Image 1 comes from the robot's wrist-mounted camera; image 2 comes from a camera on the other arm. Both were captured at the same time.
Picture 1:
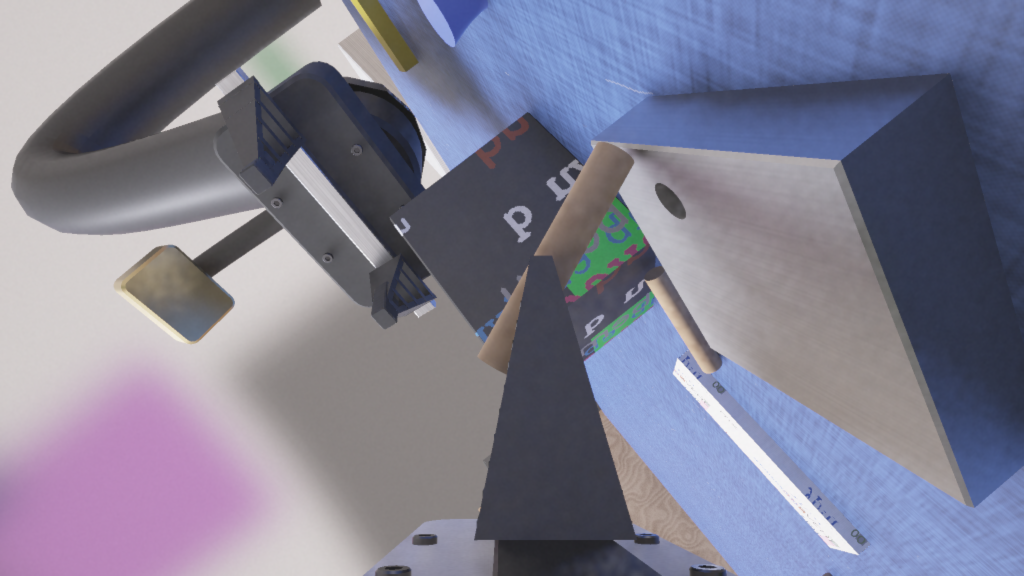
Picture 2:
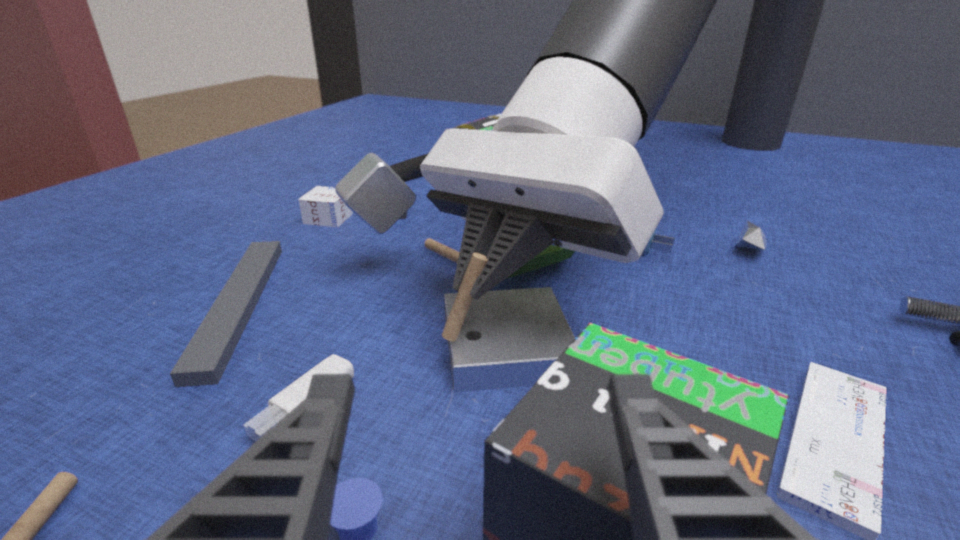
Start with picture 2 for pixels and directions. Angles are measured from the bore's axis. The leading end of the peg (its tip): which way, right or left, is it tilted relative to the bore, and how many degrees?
Left, 20.6°
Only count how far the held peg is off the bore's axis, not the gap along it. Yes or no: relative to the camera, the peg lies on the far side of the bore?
No
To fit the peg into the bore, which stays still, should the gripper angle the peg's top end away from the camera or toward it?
Angle the top end 9.7 degrees toward the camera.
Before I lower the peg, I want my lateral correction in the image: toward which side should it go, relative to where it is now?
The right.
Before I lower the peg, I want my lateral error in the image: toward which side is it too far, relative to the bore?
The left.
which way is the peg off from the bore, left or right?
left
